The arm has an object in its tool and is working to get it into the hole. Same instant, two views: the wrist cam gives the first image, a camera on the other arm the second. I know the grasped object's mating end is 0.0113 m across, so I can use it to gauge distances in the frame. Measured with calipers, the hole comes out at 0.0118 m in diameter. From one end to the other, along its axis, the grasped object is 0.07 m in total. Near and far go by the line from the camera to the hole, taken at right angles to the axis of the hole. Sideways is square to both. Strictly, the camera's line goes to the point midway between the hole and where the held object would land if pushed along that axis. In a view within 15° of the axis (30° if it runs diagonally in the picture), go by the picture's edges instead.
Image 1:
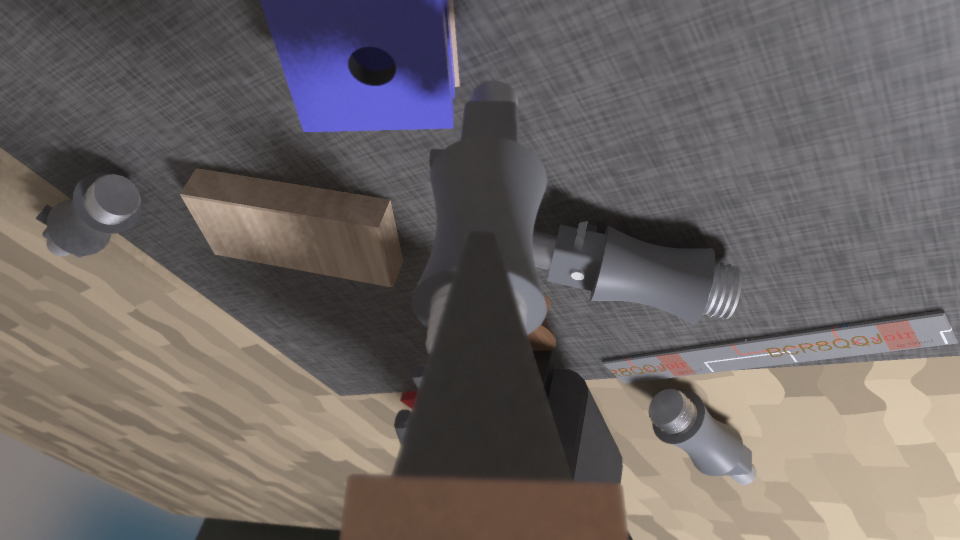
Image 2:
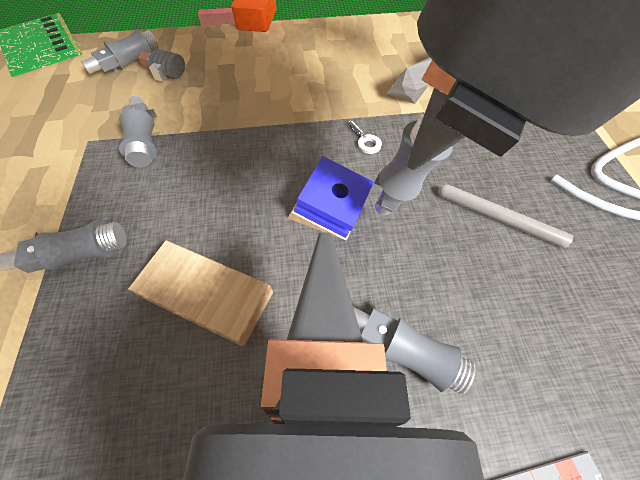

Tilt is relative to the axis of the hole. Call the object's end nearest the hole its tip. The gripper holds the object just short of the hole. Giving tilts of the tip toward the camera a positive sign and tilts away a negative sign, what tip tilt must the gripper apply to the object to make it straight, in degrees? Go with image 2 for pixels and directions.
-2°
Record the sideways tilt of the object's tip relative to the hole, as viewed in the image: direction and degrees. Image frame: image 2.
Right, 3°
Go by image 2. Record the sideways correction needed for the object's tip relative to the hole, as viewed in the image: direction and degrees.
Left, 3°
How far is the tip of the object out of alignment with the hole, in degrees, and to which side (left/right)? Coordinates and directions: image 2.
3 degrees, right
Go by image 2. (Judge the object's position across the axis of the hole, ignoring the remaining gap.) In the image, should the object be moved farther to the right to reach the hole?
No
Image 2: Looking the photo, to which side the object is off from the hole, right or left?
Right
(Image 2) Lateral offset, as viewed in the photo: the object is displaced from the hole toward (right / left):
Right
